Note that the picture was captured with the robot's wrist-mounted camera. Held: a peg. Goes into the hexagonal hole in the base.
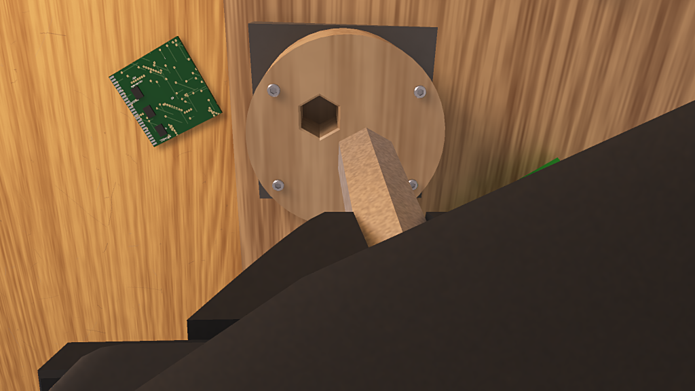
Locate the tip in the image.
(364, 155)
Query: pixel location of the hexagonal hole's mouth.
(319, 117)
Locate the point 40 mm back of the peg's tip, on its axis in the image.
(384, 221)
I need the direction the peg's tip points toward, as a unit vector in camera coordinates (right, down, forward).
[-0.10, -0.51, 0.85]
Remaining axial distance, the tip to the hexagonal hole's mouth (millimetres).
Hard to tell from nearly end-on: roughly 72 to 96 mm. A side view would settle it.
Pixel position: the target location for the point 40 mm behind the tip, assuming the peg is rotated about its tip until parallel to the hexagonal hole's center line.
(378, 205)
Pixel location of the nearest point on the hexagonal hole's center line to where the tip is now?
(319, 175)
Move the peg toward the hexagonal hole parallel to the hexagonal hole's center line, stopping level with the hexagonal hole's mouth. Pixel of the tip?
(349, 103)
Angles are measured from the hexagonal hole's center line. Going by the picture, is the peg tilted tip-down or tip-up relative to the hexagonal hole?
tip-up
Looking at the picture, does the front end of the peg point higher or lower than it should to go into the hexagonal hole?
higher
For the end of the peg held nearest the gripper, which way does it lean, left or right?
right
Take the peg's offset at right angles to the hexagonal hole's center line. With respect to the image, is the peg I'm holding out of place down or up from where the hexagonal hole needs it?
up
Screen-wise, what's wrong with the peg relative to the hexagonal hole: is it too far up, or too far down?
It's too far up on the screen.
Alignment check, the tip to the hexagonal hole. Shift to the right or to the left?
Left
